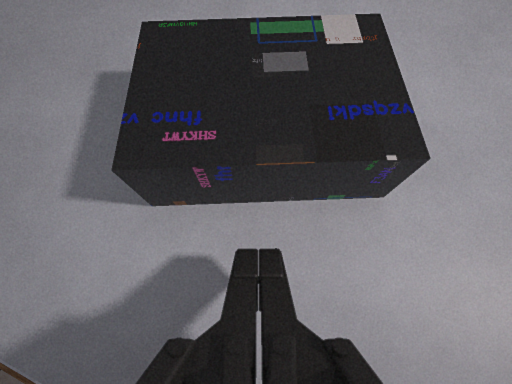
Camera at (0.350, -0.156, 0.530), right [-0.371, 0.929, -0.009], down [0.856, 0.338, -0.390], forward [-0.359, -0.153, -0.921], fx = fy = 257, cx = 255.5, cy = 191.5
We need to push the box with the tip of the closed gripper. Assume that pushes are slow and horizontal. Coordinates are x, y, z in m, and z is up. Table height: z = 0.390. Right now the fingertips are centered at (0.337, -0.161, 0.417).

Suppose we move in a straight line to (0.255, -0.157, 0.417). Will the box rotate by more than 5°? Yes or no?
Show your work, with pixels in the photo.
The push goes from (258, 265) to (321, 121).
In the photo, it goes mostly up.
The center of mass is at (264, 110). Projected to the push's height, it's at (264, 105).
The push's line passes right of the center of mass.
Pushing up, right of the center of mass, turns it counterclockwise.
Answer: Yes
